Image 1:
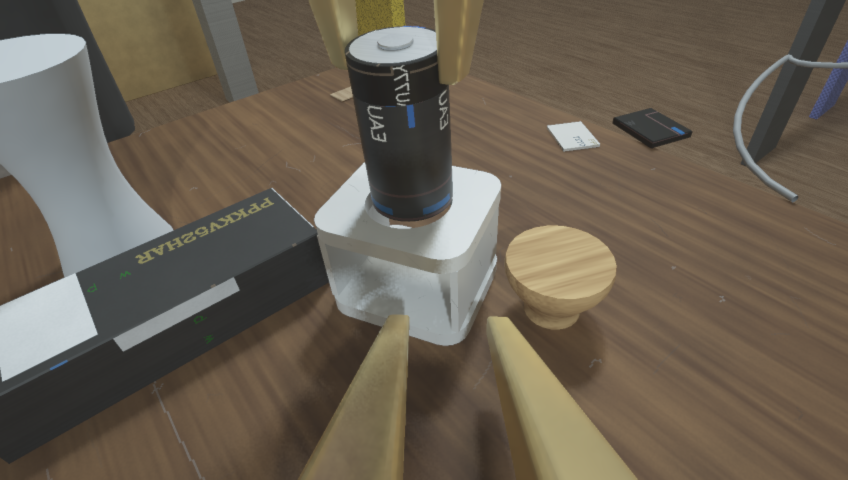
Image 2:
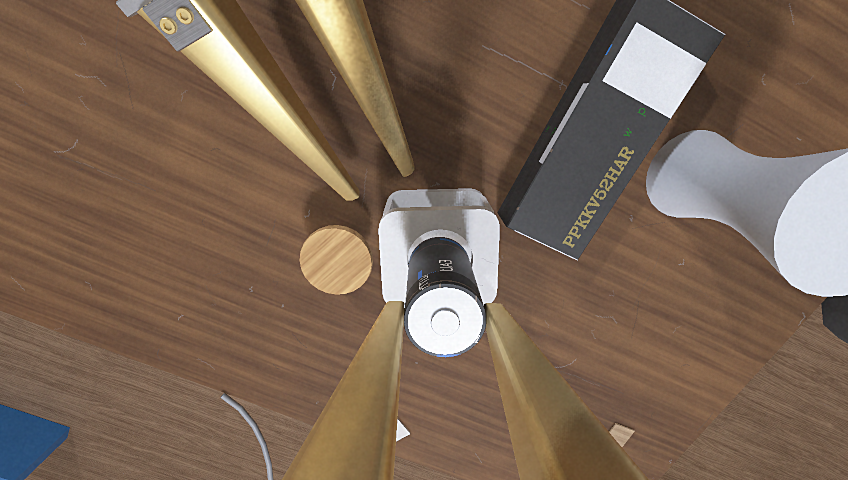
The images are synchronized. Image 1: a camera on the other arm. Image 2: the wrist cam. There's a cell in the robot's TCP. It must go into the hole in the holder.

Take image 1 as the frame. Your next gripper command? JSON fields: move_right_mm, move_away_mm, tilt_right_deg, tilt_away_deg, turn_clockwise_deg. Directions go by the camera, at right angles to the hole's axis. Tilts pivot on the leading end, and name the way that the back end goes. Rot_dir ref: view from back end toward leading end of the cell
{"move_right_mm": -1.7, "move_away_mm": -2.0, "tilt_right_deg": 1, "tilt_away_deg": 2, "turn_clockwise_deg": 0}
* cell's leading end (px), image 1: (412, 195)
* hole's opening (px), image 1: (408, 200)
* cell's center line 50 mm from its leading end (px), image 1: (399, 77)
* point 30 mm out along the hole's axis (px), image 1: (402, 133)
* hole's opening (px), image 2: (440, 260)
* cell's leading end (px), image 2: (439, 265)
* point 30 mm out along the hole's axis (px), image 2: (442, 285)
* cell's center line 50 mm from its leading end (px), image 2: (443, 308)
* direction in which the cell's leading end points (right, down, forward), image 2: [0.00, -0.30, 0.95]
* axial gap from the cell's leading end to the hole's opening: 0.7 mm
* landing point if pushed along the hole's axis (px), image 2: (439, 265)
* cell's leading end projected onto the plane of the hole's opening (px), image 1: (412, 197)
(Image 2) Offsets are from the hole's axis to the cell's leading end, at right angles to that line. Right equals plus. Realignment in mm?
0.8 mm
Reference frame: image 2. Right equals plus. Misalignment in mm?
-0.8 mm
